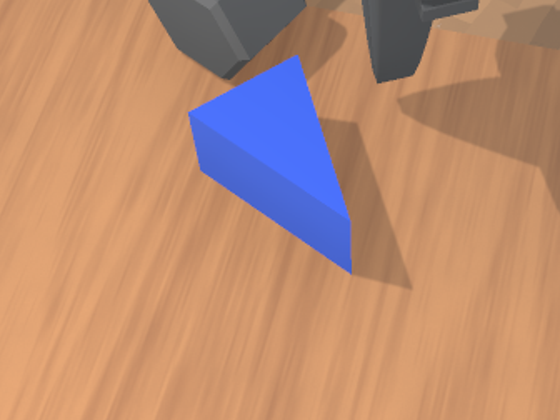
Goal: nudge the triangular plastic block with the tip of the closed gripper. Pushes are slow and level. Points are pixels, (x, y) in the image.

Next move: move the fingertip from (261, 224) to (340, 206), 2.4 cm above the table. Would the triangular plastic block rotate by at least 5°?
Yes

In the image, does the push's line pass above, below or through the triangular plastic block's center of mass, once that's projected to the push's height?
Below it

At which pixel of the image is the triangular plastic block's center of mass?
(280, 156)

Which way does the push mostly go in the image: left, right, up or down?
right
